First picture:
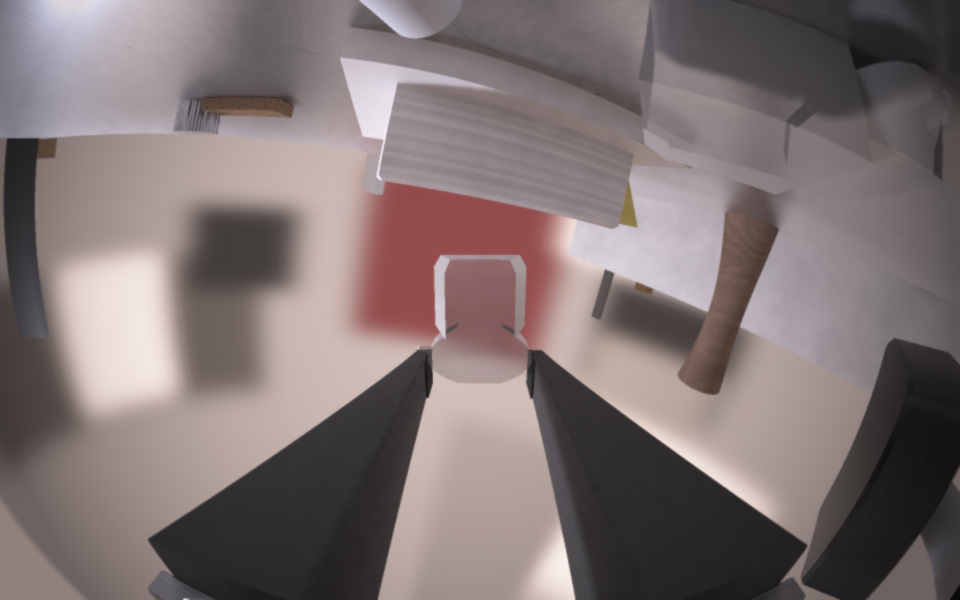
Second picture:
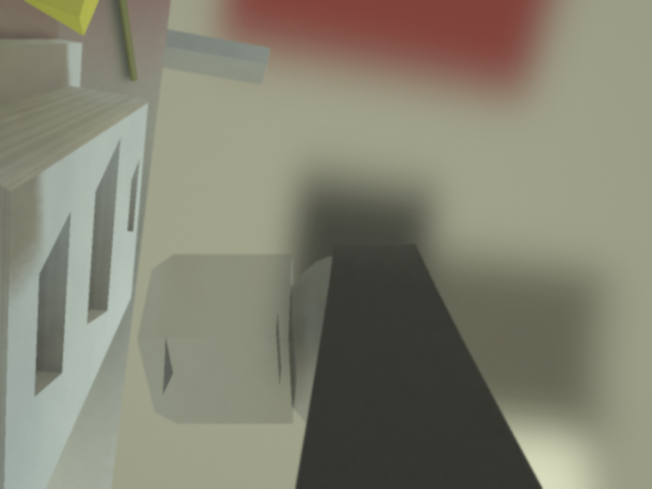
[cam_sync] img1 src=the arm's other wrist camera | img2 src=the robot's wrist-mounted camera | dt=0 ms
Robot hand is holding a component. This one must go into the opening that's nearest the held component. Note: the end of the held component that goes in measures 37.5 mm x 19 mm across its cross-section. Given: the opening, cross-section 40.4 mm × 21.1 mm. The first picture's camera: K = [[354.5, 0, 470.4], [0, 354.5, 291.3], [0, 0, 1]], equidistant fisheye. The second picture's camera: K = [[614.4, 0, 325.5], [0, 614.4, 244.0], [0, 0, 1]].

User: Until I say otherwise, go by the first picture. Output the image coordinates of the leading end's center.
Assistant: (480, 257)

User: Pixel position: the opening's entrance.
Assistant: (500, 201)

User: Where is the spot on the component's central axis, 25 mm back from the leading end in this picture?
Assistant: (480, 321)

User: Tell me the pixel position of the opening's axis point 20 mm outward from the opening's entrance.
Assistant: (490, 252)

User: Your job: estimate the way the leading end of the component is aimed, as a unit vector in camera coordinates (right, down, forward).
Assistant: [0.00, -0.98, -0.21]

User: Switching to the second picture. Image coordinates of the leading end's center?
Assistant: (155, 349)

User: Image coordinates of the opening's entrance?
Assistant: (52, 314)

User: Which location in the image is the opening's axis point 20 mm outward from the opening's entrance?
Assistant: (149, 324)

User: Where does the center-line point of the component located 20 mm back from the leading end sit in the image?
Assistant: (247, 349)

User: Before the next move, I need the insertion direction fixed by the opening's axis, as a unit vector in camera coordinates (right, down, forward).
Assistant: [-0.98, -0.13, -0.17]

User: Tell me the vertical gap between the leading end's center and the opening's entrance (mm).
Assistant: 22

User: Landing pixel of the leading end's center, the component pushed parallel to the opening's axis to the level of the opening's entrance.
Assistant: (47, 339)

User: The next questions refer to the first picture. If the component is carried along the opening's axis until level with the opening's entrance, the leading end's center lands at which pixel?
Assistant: (492, 199)

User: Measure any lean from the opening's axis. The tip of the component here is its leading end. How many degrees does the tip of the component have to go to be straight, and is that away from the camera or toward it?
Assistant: 3°, toward the camera

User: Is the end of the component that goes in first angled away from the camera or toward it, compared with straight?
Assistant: away

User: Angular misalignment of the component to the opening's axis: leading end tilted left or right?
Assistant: Left

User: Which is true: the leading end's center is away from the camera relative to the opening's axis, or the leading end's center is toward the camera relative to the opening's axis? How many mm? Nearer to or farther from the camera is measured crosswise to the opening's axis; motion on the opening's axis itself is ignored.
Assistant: 4 mm toward

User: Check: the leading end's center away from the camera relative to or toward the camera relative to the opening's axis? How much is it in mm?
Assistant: 4 mm toward

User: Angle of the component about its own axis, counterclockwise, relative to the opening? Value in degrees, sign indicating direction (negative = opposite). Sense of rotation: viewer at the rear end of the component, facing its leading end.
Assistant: 17
